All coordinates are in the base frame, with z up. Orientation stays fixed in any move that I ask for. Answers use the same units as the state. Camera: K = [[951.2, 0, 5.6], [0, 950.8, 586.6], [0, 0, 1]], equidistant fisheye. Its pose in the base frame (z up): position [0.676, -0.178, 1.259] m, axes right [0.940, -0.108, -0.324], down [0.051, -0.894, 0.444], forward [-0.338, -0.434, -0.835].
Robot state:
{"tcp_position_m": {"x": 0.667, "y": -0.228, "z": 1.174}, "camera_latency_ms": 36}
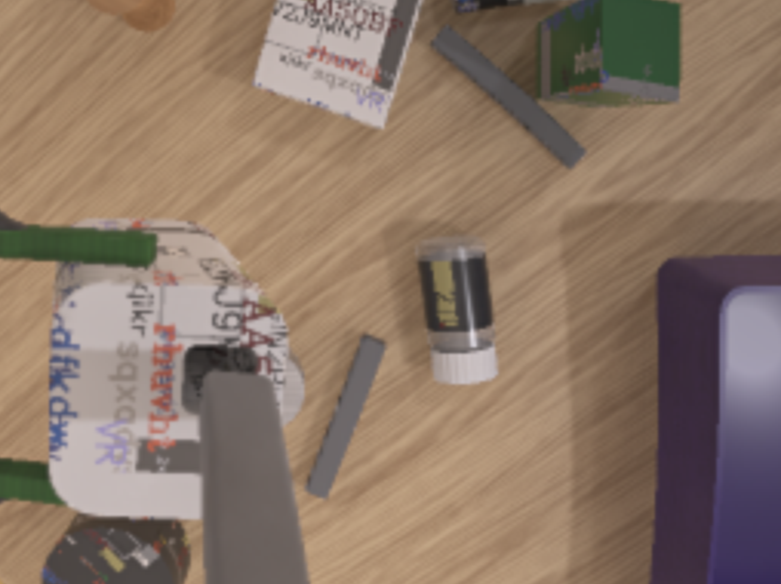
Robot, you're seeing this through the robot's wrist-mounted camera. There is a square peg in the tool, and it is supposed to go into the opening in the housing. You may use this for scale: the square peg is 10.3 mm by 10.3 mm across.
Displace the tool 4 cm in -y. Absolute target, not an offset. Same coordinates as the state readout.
{"x": 0.667, "y": -0.268, "z": 1.174}
